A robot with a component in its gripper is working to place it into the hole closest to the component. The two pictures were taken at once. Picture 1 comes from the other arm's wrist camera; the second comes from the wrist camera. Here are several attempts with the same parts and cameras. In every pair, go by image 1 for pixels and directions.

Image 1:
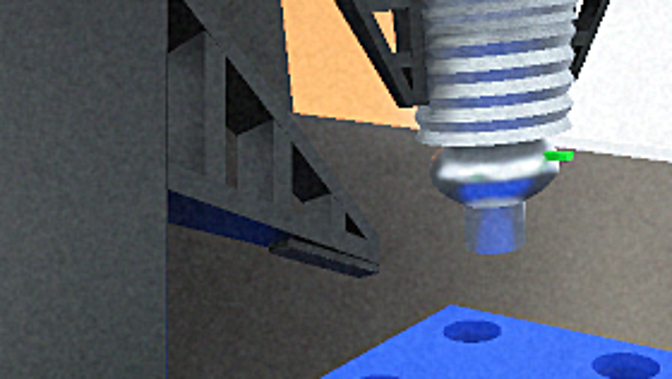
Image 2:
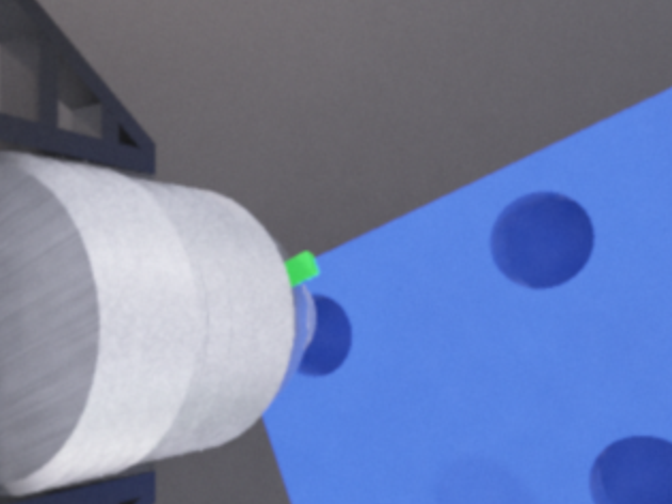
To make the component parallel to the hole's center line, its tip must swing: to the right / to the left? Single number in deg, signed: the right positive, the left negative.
-2
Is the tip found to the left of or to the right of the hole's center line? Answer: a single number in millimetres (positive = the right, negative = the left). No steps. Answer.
+6.0
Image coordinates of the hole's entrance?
(472, 330)
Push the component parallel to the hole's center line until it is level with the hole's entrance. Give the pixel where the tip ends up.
(493, 333)

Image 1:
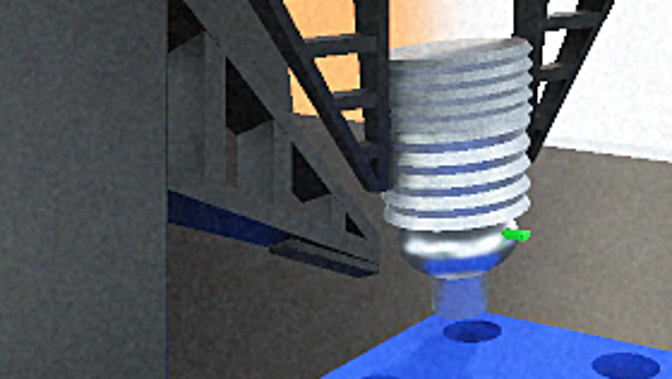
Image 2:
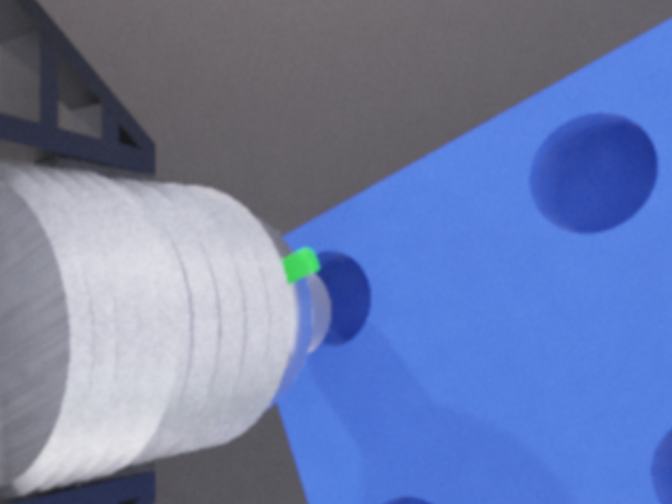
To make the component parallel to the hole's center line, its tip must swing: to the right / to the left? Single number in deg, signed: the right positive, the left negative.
-2
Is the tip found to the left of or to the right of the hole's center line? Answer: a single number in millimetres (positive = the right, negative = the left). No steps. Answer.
-3.4
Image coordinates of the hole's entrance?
(472, 330)
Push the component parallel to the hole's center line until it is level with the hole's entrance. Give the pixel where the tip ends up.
(460, 329)

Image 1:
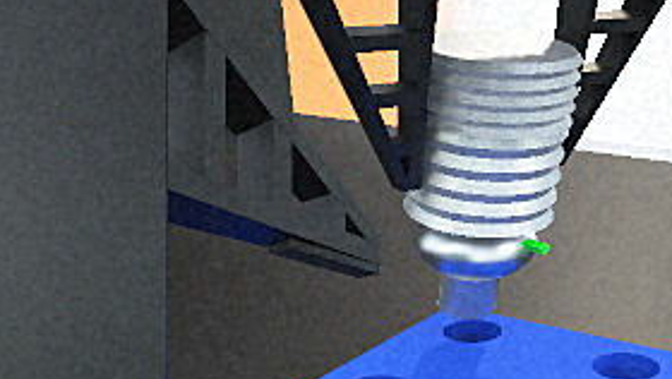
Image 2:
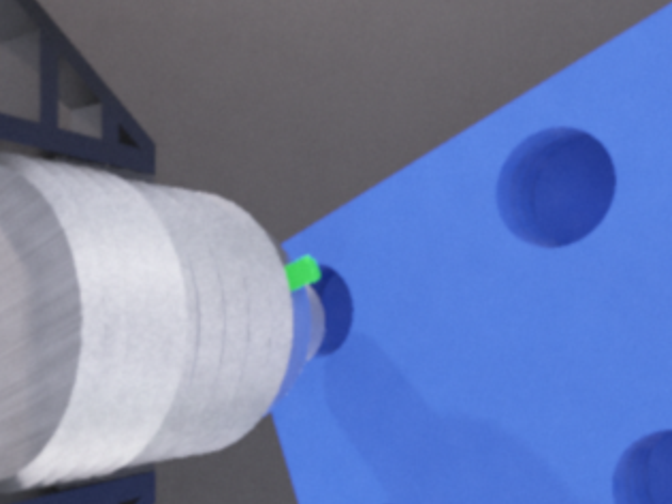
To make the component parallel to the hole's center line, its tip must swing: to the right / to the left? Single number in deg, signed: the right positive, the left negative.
+6
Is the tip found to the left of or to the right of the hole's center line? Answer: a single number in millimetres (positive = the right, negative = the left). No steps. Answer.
-1.7
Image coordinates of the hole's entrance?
(472, 330)
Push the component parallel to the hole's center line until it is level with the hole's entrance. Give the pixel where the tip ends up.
(466, 332)

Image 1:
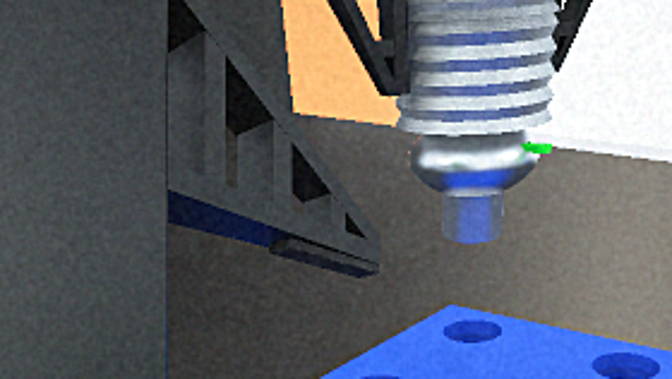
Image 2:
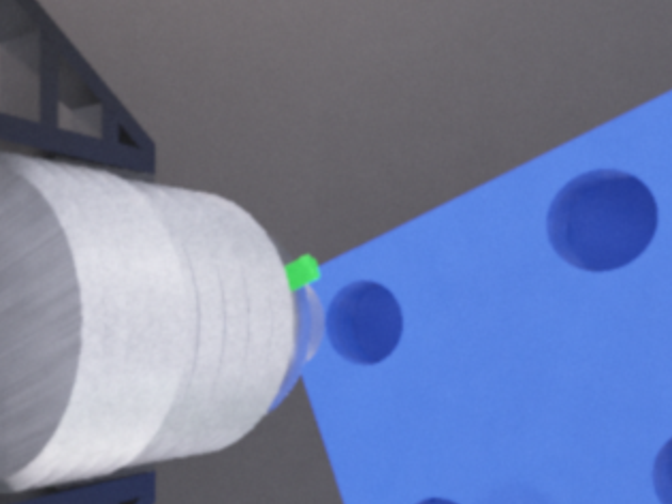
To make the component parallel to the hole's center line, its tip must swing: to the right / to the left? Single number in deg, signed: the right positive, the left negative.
0
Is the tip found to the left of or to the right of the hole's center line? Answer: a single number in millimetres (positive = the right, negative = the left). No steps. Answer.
0.0
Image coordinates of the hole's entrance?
(472, 330)
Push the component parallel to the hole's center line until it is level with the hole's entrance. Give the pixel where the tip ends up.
(472, 330)
